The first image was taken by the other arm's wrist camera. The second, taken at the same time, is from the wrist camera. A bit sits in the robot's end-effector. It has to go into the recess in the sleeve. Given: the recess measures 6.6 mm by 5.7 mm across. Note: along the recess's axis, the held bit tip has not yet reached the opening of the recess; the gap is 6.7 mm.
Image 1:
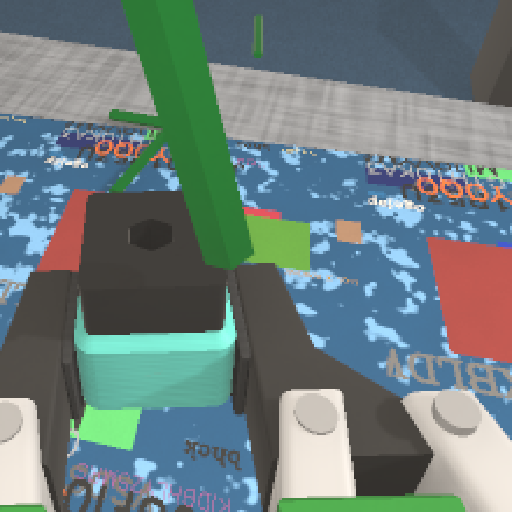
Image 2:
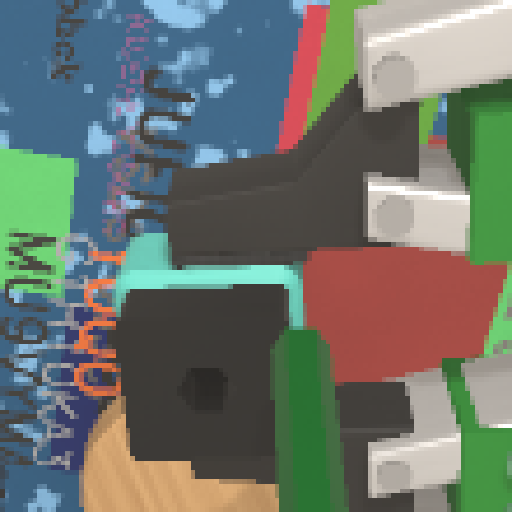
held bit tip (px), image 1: (228, 251)
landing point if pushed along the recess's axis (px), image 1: (225, 293)
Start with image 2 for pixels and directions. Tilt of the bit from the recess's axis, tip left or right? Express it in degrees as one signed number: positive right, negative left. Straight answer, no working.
-4
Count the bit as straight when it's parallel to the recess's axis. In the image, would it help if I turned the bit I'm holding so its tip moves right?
Yes
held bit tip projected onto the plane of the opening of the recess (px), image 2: (300, 318)
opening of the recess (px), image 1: (150, 234)
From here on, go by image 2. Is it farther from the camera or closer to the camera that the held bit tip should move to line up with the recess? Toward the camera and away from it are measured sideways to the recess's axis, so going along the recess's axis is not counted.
farther
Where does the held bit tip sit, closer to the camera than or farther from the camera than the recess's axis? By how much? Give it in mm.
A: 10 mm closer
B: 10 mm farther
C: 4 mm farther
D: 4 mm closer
A
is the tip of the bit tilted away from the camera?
no
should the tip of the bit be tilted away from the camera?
yes
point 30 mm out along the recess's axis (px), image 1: (142, 14)
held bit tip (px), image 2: (300, 345)
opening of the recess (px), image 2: (206, 390)
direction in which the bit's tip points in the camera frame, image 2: [-0.06, -0.69, 0.72]
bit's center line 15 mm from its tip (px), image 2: (308, 449)
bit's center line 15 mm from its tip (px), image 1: (198, 143)
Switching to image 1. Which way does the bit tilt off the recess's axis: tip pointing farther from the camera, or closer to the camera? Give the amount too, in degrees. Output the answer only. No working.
4° farther
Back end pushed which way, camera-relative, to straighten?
Away from the camera.
